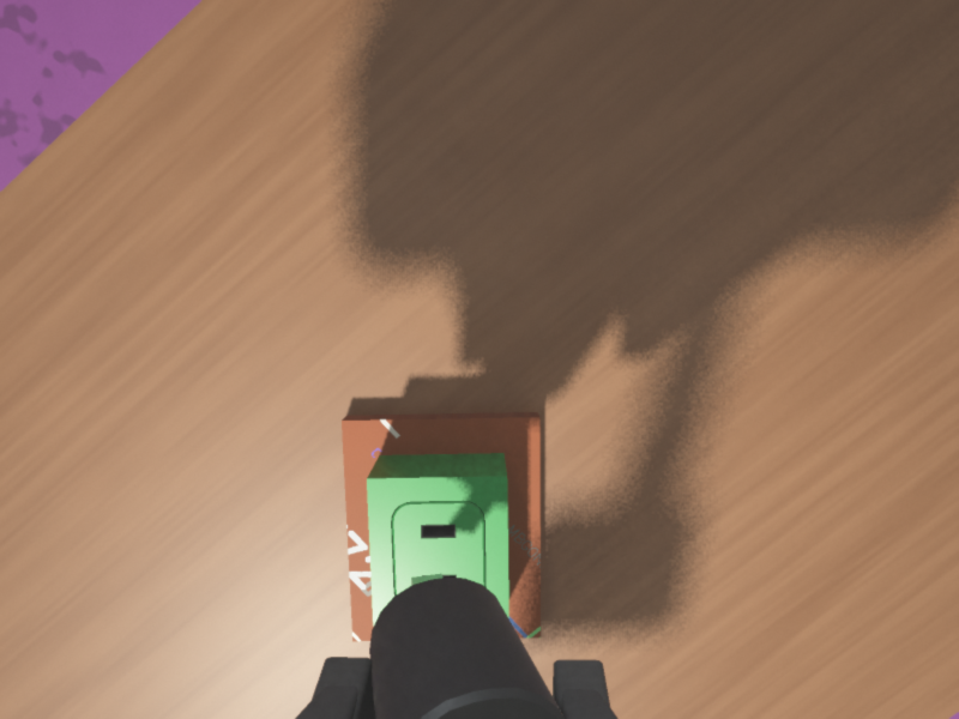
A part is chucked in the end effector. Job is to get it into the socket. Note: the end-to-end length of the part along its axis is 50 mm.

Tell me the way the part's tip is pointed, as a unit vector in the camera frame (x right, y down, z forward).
[-0.24, -0.10, 0.97]
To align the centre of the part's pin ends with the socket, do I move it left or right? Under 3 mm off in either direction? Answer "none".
none
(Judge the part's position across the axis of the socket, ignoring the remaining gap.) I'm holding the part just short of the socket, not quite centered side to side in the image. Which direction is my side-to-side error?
Leftward.
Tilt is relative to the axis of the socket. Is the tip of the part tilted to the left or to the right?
The tip is tilted to the left.
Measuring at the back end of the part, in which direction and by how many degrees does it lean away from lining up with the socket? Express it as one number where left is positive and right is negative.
-13.1°
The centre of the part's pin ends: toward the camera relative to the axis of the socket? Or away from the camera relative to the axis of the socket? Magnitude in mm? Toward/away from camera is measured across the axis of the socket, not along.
Away, 2.3 mm
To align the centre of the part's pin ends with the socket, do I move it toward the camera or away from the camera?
Toward
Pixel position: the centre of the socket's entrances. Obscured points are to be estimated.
(439, 556)
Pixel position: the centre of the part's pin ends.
(427, 607)
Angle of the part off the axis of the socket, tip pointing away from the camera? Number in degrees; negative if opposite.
4.1
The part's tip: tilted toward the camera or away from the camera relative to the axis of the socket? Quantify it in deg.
Away, 4.1 degrees
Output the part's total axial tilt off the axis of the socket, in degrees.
13.8 degrees
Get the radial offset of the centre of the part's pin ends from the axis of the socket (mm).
2.5 mm
